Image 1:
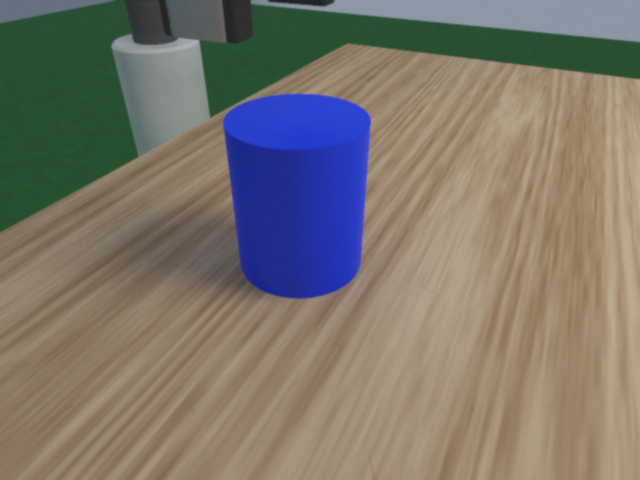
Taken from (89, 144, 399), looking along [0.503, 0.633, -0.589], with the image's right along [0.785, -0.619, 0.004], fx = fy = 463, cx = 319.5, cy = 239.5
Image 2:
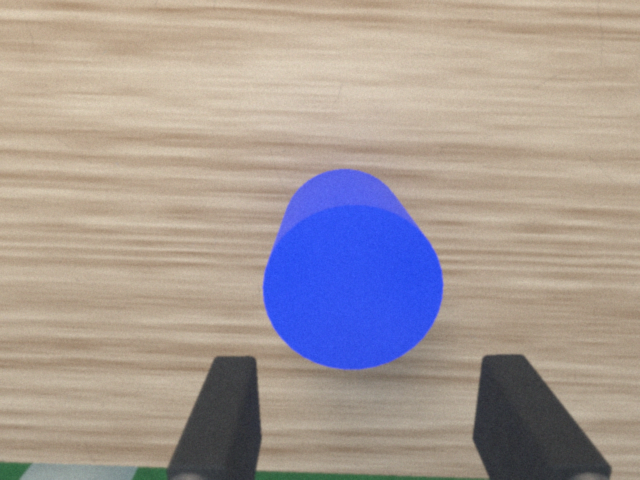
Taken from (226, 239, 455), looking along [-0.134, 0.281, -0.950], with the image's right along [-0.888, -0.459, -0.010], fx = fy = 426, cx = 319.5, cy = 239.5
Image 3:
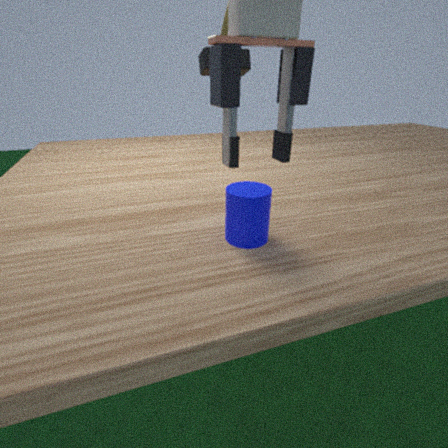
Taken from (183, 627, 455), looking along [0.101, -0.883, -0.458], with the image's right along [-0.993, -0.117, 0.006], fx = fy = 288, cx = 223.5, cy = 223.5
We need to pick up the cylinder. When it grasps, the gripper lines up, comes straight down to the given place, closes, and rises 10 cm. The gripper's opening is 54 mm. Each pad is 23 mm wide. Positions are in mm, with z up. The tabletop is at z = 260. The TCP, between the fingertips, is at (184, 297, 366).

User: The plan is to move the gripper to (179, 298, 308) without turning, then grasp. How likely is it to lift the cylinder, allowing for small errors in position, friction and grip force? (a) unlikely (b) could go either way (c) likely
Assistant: a
